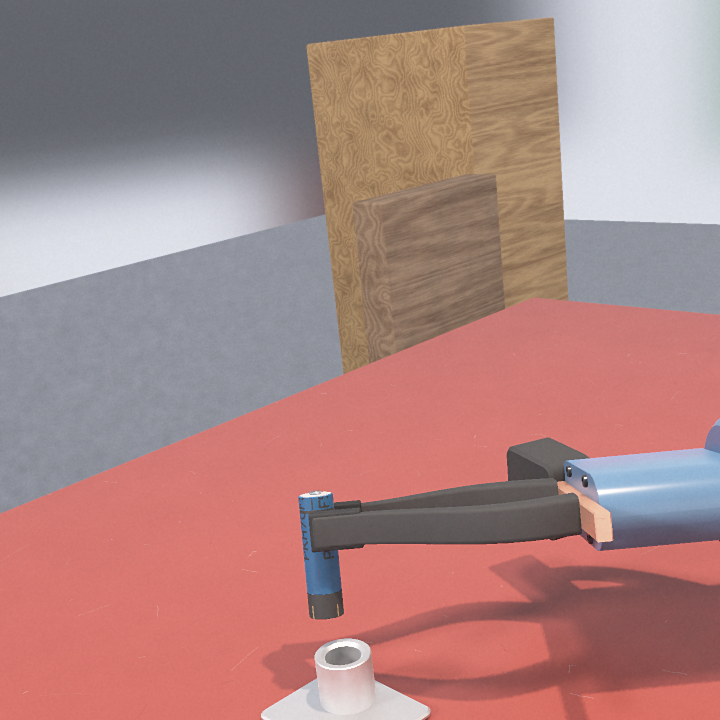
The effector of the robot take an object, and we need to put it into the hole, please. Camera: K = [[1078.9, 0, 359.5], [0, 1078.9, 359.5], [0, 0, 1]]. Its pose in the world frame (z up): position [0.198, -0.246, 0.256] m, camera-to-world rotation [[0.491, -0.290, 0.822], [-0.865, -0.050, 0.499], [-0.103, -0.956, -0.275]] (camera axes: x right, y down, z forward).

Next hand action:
Swing the object's back end 15 deg to the near side, pivoting on its bottom. Move the object 4.5 mm right and 10.7 mm to the near side. Then guide it straight in.
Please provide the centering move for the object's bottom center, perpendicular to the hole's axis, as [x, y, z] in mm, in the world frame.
[-6.3, -9.8, 0.0]
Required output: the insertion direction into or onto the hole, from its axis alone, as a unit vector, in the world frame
[0.00, 0.00, -1.00]
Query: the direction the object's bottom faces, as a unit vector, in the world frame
[-0.24, -0.13, -0.96]
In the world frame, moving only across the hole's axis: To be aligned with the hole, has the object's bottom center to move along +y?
no
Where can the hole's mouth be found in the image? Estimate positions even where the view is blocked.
[342, 653]
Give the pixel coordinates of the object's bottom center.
[326, 615]
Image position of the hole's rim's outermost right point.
[360, 650]
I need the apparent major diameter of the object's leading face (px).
35
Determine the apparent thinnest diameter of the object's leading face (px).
8
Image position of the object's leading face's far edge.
[326, 611]
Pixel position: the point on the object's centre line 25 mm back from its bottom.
[321, 554]
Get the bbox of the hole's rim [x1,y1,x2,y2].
[324, 643, 360, 663]
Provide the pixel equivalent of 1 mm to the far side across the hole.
1.3
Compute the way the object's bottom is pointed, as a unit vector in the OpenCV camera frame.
[0.09, 1.00, 0.01]
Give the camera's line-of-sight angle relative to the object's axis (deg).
76
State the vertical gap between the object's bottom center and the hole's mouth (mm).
11.8
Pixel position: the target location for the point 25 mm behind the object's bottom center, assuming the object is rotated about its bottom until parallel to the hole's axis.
[319, 560]
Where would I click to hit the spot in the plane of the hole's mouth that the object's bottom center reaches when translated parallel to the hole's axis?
[330, 640]
